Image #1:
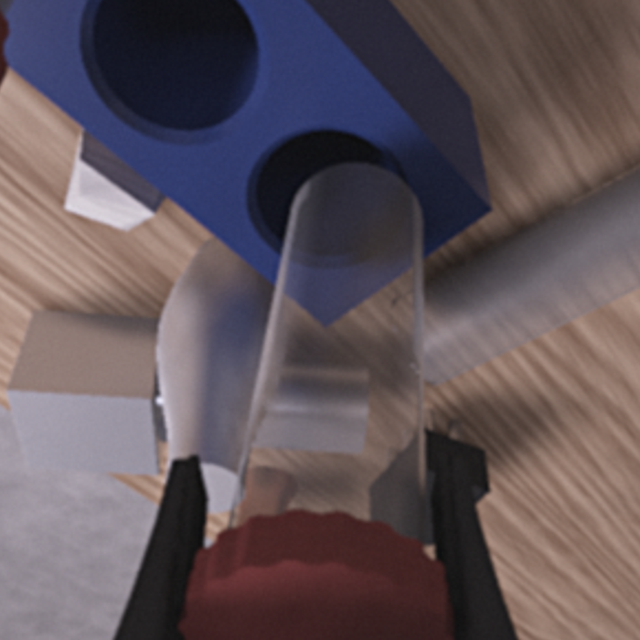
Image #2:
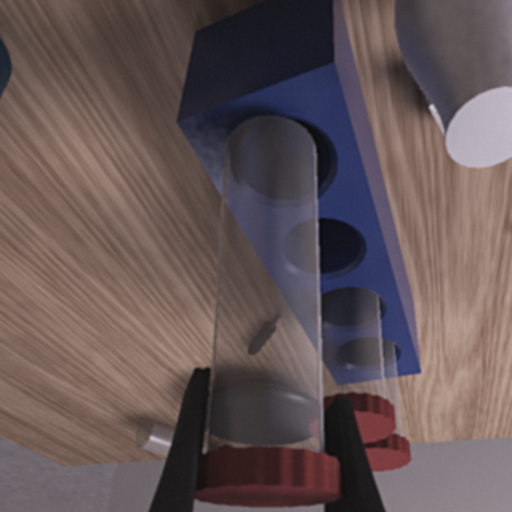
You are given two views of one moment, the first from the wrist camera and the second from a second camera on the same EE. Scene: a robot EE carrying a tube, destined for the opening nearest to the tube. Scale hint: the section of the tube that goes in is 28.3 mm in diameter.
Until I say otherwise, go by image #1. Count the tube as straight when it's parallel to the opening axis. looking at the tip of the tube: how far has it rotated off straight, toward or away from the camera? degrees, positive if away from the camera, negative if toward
+5.1°
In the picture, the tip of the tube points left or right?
right
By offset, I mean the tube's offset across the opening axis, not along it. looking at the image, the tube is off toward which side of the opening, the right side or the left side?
the right side
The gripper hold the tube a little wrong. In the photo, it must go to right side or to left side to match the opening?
Left side
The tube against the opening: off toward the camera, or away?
away
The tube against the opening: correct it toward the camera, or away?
toward the camera
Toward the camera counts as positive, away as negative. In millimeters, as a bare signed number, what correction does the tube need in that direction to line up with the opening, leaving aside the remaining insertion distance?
4.3
